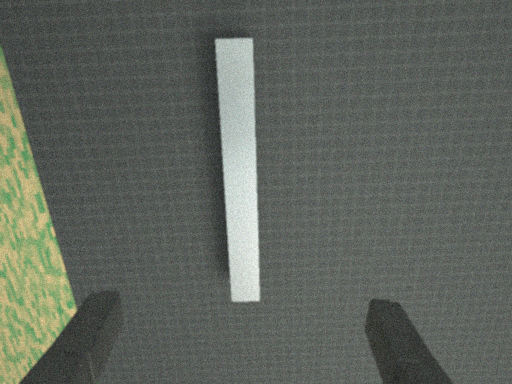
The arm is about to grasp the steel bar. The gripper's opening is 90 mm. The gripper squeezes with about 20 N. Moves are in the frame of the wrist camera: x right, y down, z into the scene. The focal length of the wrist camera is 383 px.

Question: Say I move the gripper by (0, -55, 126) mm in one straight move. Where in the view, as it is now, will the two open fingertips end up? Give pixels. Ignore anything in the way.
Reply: (185, 173) and (314, 178)

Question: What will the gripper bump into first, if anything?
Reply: Nothing
